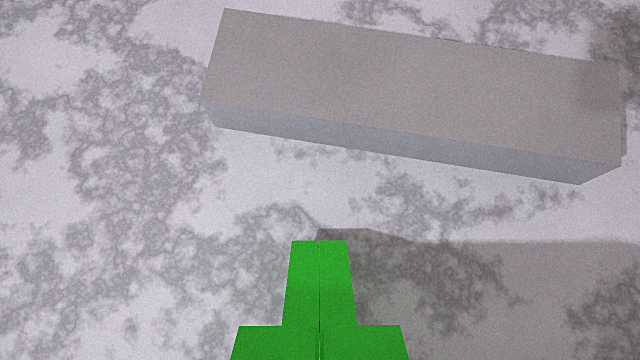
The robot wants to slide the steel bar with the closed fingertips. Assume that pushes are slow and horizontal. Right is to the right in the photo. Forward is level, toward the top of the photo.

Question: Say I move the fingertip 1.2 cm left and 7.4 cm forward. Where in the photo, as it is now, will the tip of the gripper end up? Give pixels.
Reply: (291, 85)

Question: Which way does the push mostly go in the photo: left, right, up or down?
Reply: up

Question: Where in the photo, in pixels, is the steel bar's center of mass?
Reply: (404, 98)

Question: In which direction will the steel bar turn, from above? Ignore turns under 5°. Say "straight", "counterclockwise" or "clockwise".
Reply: clockwise
